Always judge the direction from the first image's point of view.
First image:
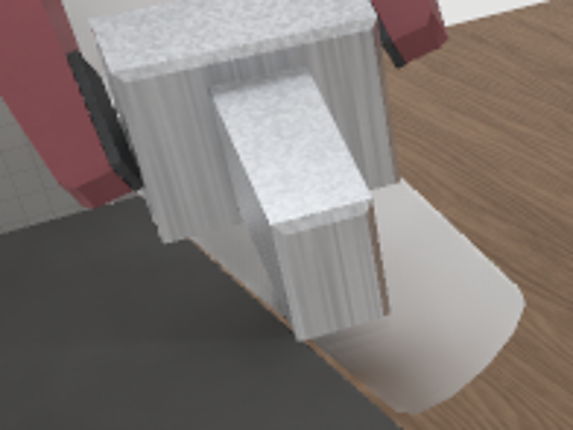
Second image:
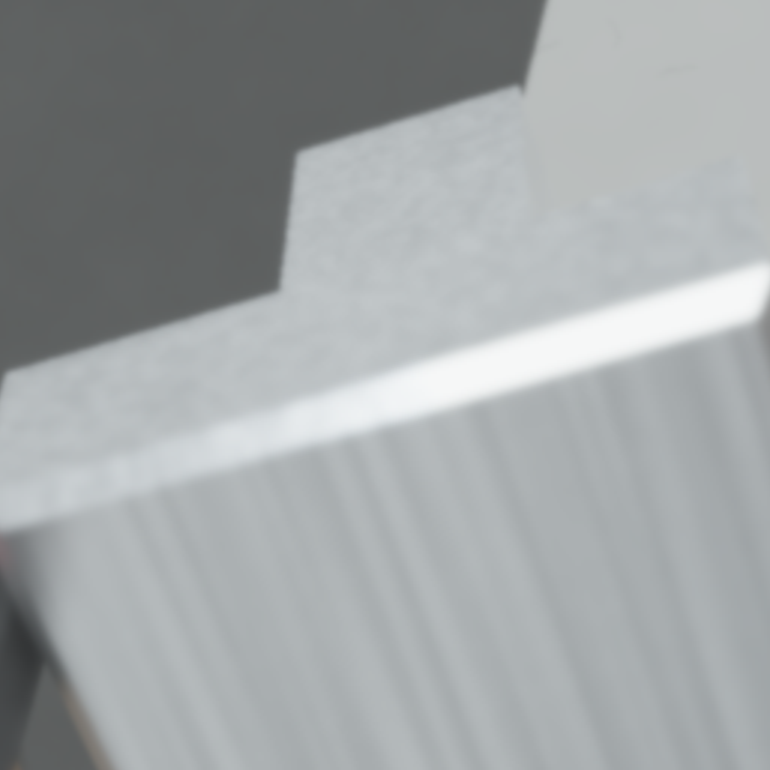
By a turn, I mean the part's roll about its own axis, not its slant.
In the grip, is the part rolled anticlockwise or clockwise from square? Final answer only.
Clockwise
